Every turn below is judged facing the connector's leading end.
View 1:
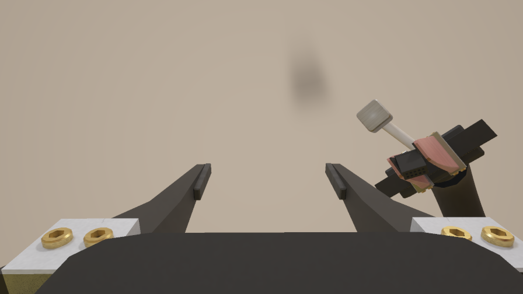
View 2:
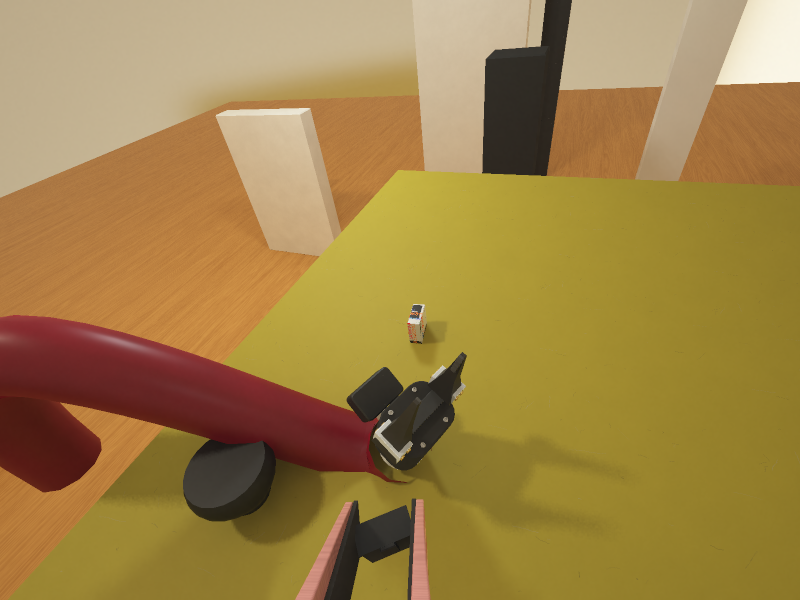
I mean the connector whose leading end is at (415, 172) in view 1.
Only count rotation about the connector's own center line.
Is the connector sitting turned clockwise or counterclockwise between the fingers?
Clockwise
